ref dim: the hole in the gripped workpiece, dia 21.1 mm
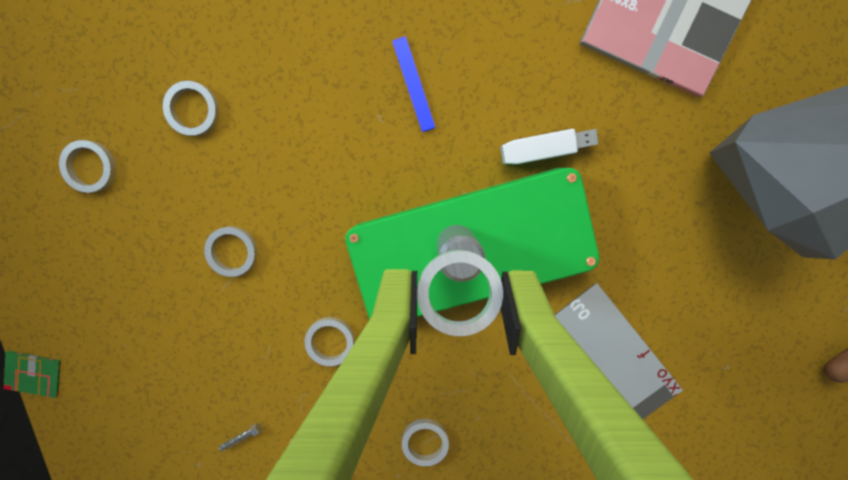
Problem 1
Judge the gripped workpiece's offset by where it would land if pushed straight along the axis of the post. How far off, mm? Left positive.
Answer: 4.0 mm
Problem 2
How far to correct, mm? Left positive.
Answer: -4.0 mm
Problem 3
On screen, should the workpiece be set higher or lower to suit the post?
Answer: higher
